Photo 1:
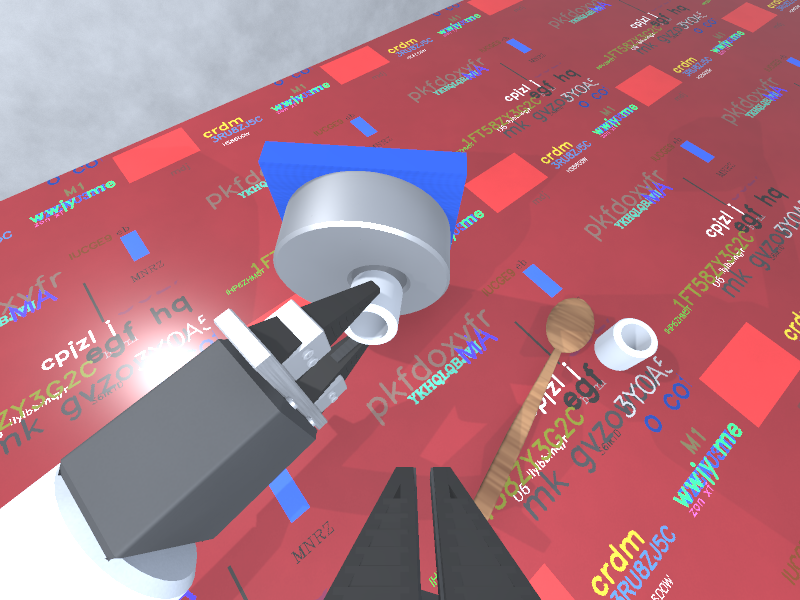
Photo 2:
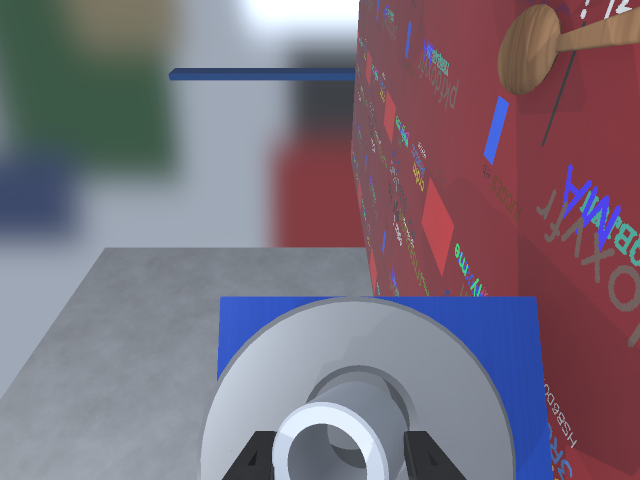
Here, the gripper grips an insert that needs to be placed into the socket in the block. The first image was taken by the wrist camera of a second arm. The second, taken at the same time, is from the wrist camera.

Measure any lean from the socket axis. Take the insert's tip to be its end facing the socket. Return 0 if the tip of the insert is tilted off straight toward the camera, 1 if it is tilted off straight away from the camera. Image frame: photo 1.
1

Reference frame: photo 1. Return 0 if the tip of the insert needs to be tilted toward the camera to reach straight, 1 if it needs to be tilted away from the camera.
0

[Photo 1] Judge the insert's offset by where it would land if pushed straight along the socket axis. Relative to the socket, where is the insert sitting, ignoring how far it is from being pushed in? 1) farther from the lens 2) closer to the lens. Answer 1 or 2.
2

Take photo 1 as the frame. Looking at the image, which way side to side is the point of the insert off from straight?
Right
